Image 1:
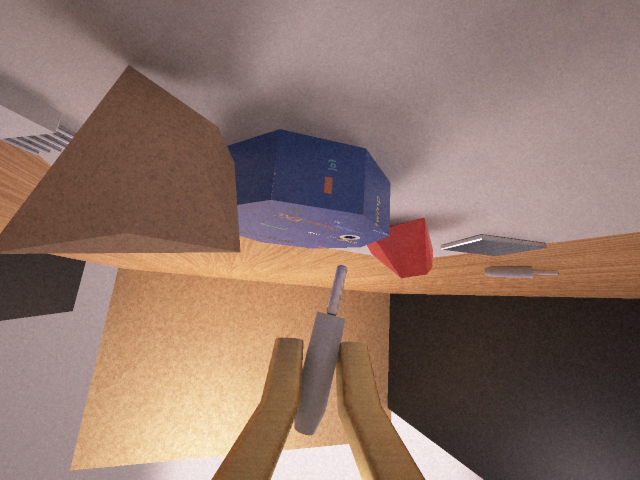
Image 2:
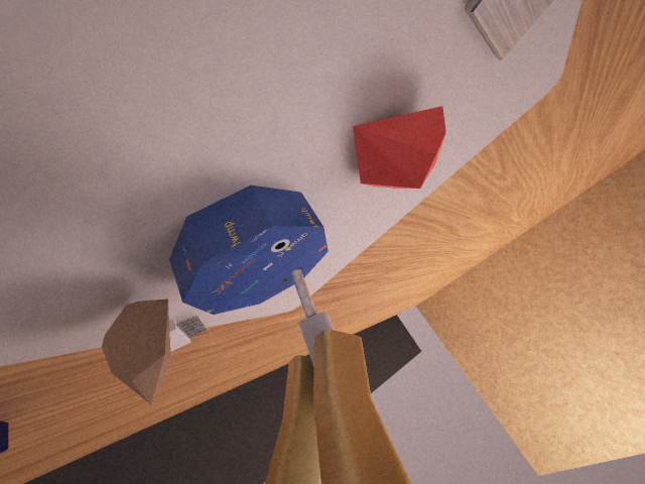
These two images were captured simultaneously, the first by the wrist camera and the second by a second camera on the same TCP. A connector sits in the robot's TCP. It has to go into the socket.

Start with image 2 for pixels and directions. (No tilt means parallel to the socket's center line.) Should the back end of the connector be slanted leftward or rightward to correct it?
It should be slanted rightward.
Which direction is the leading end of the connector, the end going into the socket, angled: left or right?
right
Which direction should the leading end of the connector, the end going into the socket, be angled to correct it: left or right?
left
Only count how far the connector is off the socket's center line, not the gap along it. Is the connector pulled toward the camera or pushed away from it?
pushed
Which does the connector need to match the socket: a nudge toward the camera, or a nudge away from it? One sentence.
It needs a nudge toward the camera.
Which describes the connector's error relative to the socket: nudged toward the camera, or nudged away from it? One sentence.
It's nudged away from the camera.
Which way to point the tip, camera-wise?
Away from the camera.
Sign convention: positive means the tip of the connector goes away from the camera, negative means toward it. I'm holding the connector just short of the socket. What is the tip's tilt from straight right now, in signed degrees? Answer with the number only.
-7
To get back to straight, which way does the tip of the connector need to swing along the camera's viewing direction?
Away from the camera
